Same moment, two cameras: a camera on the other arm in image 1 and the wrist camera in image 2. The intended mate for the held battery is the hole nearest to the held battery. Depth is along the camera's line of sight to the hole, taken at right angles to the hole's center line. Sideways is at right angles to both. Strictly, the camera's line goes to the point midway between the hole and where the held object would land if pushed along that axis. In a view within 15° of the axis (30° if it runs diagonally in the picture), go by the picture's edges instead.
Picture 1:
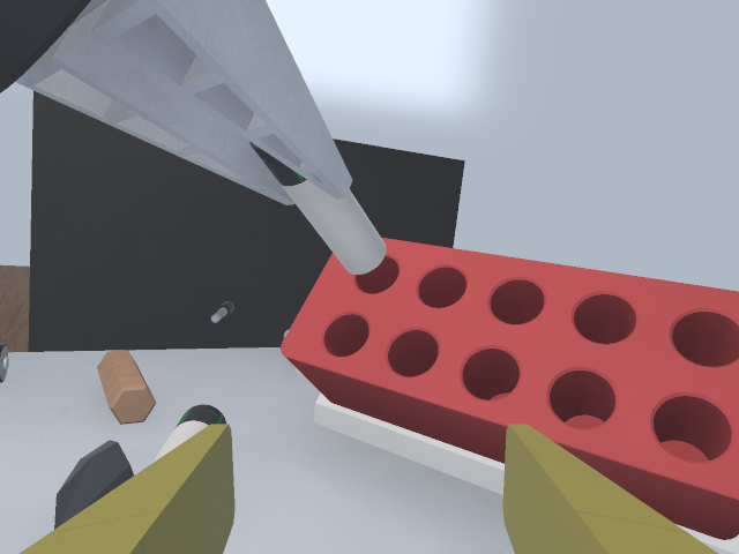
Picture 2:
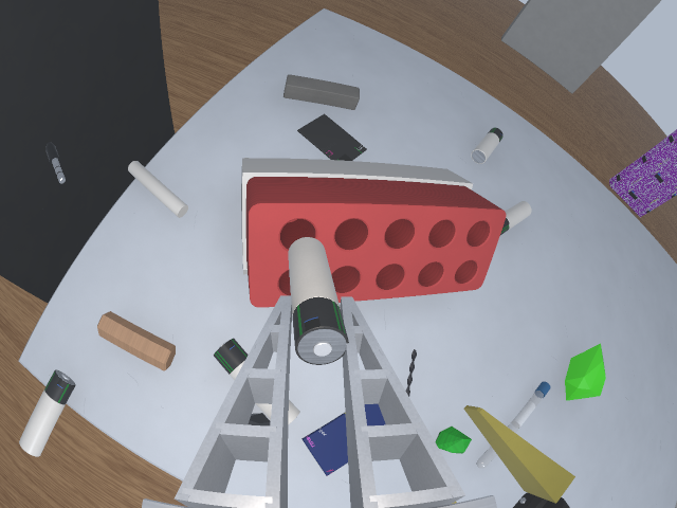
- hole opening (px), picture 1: (376, 273)
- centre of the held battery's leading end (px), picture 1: (365, 256)
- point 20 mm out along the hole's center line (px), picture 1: (359, 243)
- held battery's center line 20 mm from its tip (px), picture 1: (341, 223)
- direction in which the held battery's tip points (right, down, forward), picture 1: [0.43, 0.58, 0.69]
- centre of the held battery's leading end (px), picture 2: (306, 253)
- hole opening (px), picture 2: (298, 236)
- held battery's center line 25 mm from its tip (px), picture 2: (311, 281)
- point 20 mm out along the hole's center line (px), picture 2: (305, 255)
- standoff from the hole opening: 15 mm
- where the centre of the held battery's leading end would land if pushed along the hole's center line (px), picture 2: (301, 239)
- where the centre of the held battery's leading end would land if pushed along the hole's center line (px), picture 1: (377, 278)
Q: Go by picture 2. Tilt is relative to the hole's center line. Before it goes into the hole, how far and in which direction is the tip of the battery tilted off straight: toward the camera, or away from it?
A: 3° away from the camera
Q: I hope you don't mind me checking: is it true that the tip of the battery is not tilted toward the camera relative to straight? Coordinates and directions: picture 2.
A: Yes
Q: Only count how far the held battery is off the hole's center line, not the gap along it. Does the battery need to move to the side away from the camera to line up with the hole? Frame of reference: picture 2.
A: No
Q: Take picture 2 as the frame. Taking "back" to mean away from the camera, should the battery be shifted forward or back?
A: forward
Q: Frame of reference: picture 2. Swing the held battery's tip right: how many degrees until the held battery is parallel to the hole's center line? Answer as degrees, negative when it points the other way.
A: -6
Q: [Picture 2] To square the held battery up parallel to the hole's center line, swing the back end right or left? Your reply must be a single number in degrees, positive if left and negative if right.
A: -6
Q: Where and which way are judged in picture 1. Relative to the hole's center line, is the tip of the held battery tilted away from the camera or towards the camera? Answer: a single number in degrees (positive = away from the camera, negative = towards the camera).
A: -5
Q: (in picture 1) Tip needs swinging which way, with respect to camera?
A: Away from the camera.
